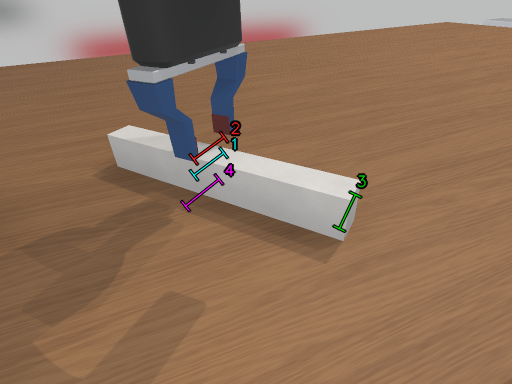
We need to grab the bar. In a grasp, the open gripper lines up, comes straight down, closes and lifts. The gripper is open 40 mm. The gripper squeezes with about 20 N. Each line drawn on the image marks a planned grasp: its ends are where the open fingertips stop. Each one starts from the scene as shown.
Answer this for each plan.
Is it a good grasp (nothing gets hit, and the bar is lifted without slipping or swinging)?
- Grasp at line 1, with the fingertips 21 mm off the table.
Yes
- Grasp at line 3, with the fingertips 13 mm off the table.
Yes
